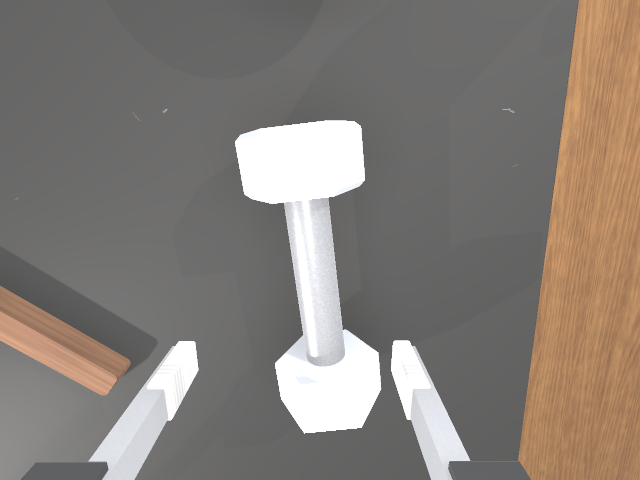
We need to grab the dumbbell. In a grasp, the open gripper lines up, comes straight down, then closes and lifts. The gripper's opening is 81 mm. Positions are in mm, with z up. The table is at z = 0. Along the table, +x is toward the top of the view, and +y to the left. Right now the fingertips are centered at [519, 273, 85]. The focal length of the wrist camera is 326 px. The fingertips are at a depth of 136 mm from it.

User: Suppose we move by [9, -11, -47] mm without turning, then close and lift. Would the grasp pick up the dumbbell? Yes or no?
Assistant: No

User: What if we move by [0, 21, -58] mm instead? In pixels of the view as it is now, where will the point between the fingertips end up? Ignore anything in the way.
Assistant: [265, 294]

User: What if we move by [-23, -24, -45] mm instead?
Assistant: [342, 342]
